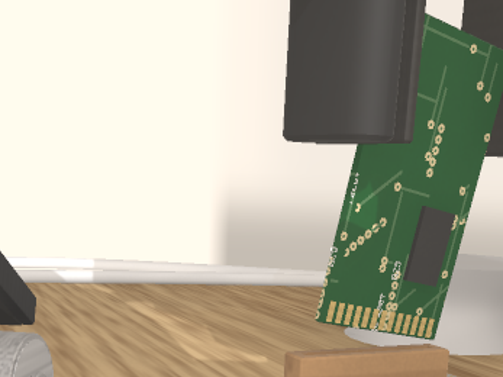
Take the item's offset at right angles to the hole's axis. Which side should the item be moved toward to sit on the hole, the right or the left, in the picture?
left
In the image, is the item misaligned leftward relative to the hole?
No
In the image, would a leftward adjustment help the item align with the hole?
Yes
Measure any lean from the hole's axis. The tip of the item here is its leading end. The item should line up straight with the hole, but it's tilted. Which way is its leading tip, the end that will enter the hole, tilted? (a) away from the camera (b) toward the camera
b
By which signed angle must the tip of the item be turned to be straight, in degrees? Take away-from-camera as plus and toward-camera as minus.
+4°
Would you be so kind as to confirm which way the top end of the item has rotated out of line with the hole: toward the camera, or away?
Away
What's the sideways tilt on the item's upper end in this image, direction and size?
Right, 10°
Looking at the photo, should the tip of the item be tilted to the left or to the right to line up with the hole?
To the right.
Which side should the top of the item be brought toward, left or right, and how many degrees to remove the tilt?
Left, 10°
